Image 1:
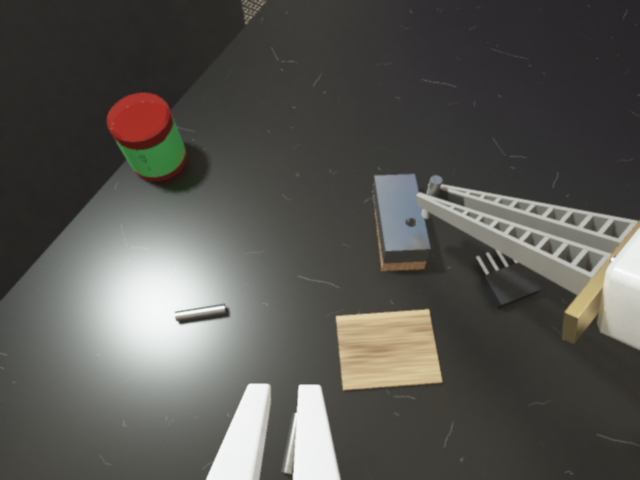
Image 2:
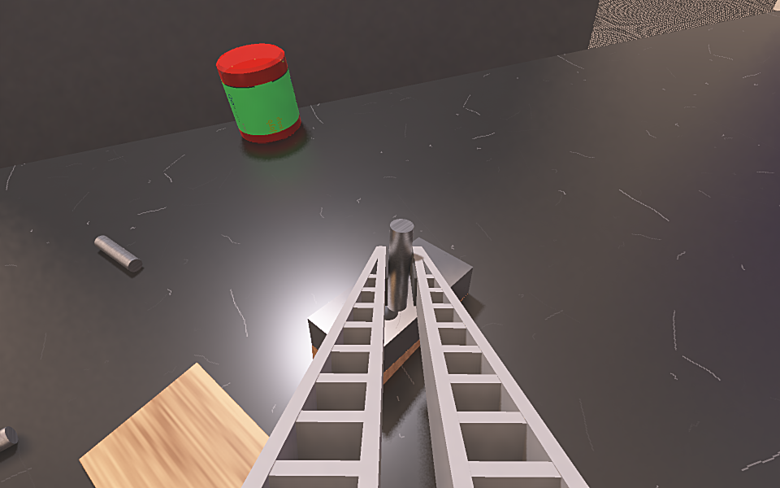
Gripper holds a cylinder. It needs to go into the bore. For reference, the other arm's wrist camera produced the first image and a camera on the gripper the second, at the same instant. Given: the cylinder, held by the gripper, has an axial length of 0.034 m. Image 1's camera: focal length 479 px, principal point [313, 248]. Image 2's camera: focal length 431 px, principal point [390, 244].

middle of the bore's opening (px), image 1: [411, 222]
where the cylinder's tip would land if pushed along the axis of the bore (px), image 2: [396, 329]
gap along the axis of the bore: 14 mm
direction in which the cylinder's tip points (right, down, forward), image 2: [-0.04, 0.79, 0.61]
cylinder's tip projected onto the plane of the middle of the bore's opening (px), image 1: [423, 226]
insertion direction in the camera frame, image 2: [-0.01, 0.77, 0.64]
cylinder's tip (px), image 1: [427, 214]
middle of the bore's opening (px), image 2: [388, 312]
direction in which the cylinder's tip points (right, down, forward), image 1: [0.02, 0.58, 0.82]
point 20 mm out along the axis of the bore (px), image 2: [388, 275]
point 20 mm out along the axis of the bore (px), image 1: [415, 204]
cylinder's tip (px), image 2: [396, 304]
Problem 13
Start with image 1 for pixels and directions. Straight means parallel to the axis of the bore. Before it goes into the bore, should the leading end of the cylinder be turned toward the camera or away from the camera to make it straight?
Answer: away
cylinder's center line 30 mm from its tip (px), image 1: [435, 184]
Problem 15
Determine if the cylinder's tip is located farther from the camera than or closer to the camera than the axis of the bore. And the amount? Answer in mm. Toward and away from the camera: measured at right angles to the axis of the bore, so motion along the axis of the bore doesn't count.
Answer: closer, 1 mm
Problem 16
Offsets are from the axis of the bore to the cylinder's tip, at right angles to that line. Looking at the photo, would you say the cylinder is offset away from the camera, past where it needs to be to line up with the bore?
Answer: No
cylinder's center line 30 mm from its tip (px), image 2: [401, 236]
